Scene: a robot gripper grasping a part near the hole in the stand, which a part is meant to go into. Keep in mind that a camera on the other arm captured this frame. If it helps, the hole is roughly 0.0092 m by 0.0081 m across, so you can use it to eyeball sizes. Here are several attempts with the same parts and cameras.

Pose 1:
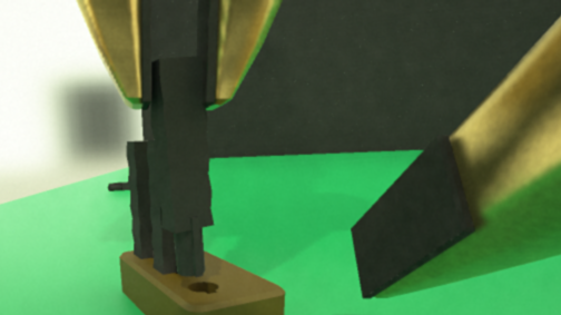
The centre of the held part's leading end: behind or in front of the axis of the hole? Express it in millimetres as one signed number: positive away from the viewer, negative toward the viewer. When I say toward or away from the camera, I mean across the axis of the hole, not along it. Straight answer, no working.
-1.7

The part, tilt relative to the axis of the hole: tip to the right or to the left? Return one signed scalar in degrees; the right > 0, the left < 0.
+3
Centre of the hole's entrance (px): (203, 286)
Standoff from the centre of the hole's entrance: 4.7 mm

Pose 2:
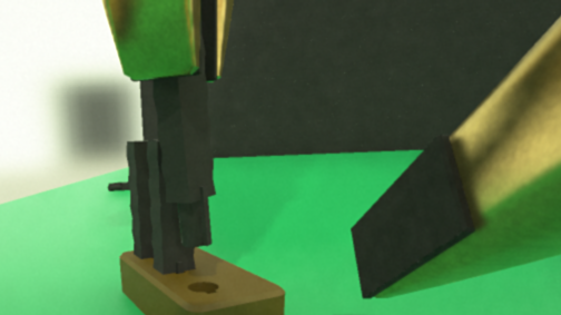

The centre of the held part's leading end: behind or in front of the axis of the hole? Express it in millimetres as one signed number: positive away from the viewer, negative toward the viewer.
+3.6

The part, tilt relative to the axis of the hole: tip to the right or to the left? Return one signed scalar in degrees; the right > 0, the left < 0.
+4
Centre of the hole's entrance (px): (203, 286)
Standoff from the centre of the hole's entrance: 10.6 mm

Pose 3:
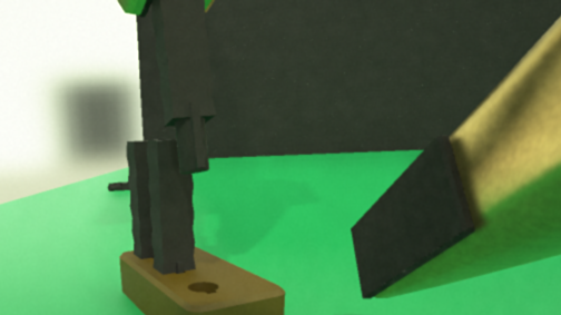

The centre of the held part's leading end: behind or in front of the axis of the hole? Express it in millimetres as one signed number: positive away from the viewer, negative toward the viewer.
+0.9

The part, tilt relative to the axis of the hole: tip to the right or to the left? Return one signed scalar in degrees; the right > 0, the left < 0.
+5
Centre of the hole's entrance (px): (203, 286)
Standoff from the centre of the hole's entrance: 28.9 mm

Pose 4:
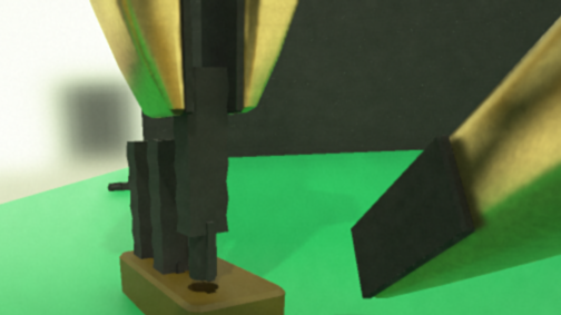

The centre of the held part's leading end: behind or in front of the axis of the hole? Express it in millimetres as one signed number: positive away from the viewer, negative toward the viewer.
0.0

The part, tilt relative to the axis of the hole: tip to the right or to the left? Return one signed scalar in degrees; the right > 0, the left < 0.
0
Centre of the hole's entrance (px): (203, 286)
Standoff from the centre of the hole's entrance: 2.8 mm

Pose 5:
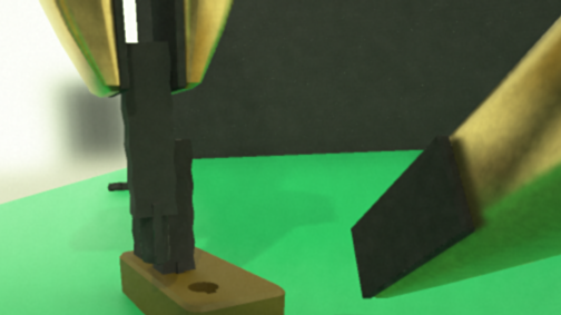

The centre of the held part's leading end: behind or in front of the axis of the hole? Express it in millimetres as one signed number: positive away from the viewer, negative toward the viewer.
-1.0

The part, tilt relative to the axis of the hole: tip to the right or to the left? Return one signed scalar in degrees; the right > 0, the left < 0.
+1
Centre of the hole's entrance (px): (203, 286)
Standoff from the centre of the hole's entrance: 8.0 mm

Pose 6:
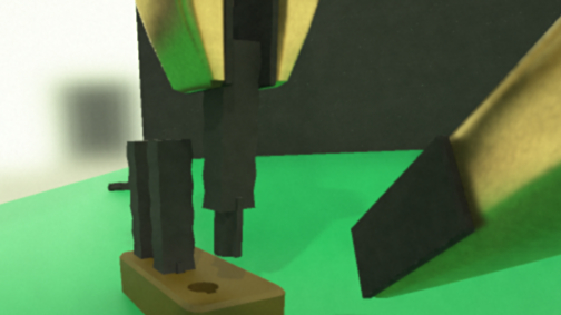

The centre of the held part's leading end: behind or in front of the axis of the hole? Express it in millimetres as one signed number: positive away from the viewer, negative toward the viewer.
+3.1

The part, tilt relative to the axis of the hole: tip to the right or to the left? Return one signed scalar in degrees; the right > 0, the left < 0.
-1
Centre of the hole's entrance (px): (203, 286)
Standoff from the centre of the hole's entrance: 7.9 mm

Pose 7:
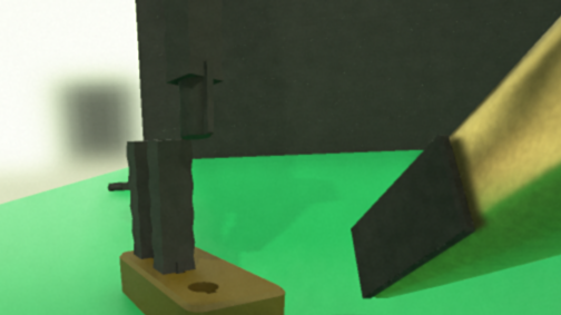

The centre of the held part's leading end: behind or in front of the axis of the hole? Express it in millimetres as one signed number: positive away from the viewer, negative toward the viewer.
-2.6

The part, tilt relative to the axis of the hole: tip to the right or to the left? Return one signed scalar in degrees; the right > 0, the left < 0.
0
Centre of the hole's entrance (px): (203, 286)
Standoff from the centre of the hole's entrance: 36.8 mm

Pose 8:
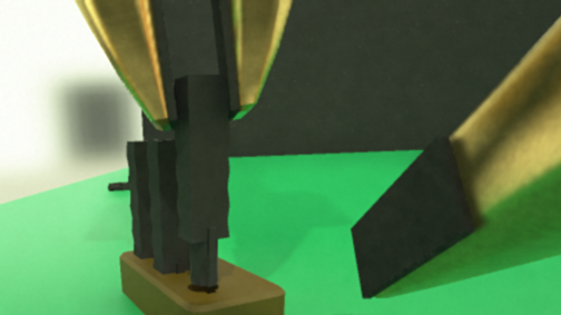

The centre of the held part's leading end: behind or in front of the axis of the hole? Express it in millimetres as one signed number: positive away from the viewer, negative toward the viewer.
+0.2

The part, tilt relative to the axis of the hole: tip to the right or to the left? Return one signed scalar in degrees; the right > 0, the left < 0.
0
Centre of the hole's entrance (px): (203, 286)
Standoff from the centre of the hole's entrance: 1.4 mm
